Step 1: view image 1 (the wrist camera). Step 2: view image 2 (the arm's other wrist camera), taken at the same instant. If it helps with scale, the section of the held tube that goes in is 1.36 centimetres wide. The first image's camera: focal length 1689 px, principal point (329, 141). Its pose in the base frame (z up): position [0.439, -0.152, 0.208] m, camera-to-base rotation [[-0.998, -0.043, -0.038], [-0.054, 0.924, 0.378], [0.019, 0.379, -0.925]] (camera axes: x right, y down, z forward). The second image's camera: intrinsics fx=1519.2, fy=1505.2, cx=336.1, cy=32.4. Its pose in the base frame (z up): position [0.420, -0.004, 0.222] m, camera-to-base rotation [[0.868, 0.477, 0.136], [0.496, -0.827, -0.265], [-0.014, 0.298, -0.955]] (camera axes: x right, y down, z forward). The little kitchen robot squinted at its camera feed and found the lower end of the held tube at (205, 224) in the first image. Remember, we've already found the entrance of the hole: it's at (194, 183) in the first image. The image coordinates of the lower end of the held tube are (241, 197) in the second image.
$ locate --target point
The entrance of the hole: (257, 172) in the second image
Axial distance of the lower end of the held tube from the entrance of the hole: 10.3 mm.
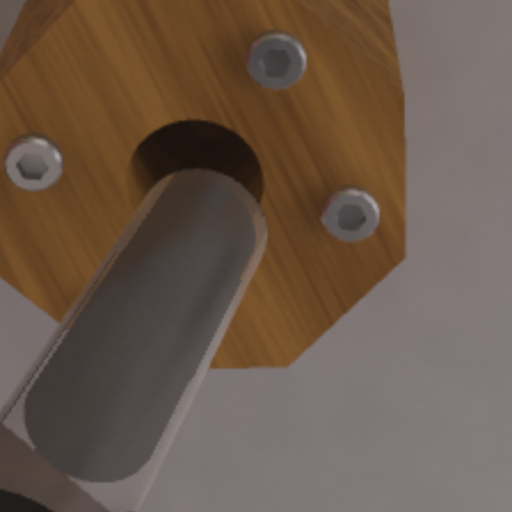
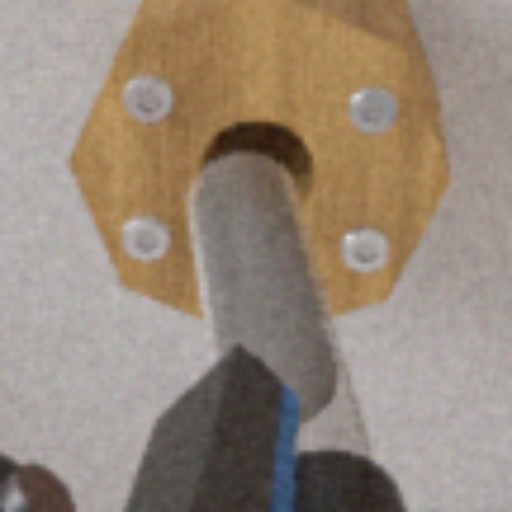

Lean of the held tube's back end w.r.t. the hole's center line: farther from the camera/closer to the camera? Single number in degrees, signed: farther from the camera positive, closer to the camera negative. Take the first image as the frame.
2
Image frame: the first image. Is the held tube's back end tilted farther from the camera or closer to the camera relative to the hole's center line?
farther
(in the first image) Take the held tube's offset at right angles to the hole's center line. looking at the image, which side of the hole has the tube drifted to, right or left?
right
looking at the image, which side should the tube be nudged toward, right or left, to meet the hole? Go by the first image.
left
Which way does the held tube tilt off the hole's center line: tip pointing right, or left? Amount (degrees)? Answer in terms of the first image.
right, 11 degrees
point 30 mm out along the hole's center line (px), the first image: (177, 312)
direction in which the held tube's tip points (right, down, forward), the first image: [0.18, -0.38, 0.91]
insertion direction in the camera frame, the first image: [-0.02, -0.38, 0.93]
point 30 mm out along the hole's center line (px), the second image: (240, 275)
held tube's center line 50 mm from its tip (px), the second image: (297, 447)
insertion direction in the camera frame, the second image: [0.01, -0.30, 0.95]
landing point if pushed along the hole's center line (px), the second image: (247, 166)
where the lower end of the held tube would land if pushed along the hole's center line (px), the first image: (210, 184)
